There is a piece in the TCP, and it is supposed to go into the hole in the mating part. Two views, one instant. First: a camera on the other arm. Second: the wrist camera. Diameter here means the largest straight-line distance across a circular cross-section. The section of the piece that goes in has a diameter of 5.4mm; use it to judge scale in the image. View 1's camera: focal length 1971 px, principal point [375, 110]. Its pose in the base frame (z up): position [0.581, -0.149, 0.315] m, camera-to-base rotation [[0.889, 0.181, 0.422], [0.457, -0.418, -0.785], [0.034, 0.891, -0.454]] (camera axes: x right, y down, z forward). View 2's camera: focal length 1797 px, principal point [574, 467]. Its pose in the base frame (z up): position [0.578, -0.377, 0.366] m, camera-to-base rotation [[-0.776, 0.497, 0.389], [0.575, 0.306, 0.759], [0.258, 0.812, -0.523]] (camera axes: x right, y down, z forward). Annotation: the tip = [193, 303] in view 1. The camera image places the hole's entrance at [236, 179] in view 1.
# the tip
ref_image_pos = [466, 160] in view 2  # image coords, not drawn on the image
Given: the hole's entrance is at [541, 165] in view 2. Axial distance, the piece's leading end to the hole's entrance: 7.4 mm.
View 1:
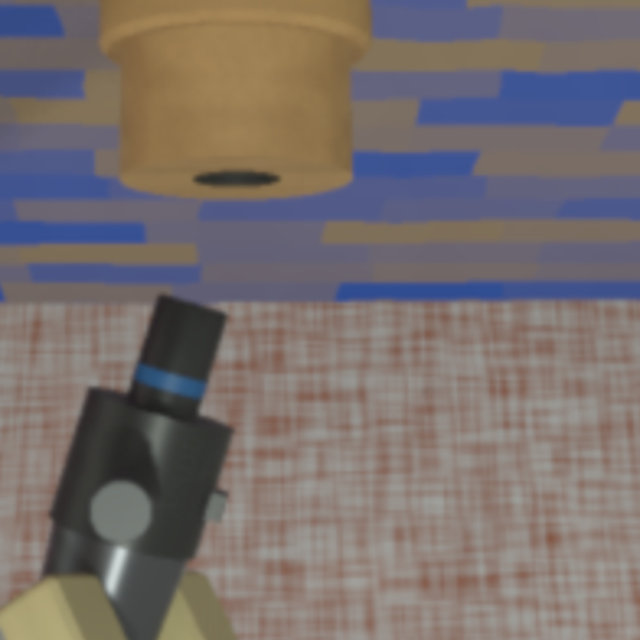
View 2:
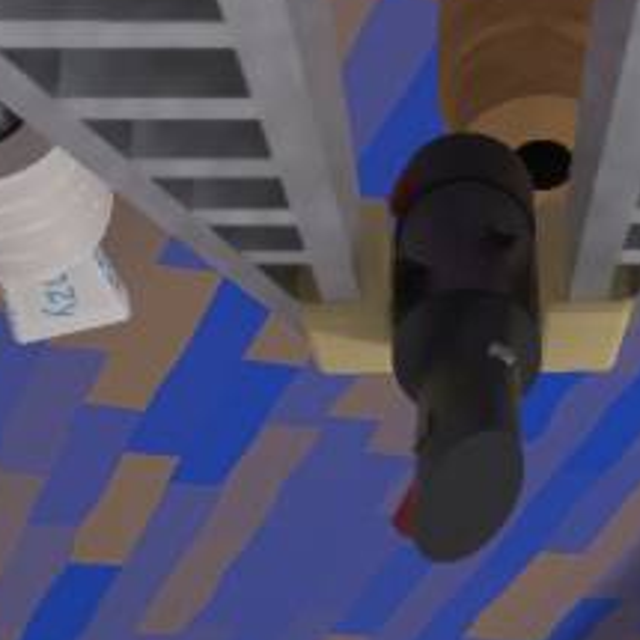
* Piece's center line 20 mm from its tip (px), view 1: [111, 570]
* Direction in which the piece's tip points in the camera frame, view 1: [0.29, -0.95, 0.09]
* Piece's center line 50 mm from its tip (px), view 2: [467, 458]
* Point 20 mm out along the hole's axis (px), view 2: [549, 322]
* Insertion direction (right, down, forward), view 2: [-0.05, -0.77, 0.64]
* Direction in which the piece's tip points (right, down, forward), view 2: [-0.05, -0.51, 0.86]
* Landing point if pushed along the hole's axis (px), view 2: [465, 105]
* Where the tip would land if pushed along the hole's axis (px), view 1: [193, 203]
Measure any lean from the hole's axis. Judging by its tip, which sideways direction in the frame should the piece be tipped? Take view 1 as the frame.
Left
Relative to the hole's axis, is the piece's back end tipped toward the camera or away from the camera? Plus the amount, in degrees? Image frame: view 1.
Away, 9°
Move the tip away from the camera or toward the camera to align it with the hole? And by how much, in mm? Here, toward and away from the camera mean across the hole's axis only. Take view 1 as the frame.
Toward, 9.3 mm
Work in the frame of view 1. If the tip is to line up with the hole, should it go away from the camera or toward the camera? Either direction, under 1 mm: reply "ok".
Toward
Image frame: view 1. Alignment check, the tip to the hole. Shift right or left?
Right
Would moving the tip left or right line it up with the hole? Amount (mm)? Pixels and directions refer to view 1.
Right, 3.0 mm
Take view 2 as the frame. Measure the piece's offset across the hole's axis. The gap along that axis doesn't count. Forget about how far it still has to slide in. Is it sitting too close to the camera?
Yes
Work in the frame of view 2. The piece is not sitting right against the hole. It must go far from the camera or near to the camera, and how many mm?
Far from the camera, by 7.2 mm.
